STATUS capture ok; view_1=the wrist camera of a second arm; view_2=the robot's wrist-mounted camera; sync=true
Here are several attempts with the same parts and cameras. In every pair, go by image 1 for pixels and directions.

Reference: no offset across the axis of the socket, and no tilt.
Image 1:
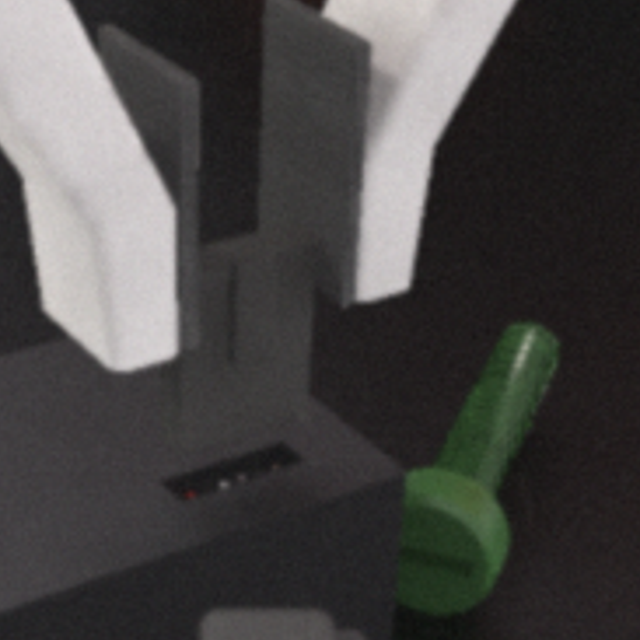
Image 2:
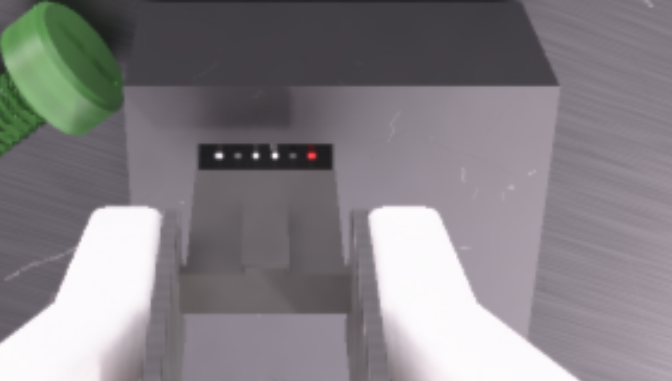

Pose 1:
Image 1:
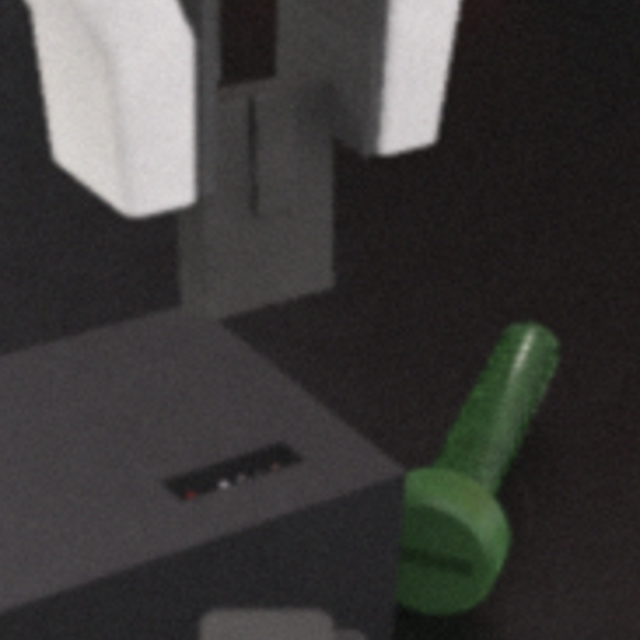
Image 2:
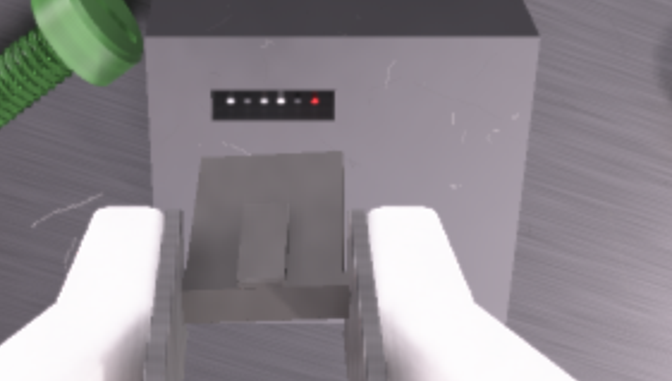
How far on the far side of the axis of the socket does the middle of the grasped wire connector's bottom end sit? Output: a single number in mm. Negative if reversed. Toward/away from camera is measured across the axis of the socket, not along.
-3.6
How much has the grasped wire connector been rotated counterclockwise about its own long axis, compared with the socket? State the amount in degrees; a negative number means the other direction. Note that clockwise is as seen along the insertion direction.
6
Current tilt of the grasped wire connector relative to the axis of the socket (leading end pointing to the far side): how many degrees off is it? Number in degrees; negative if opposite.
-10
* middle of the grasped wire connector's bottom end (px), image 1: (258, 300)
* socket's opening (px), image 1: (233, 470)
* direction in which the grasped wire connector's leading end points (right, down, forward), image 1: [0.04, 0.89, 0.45]
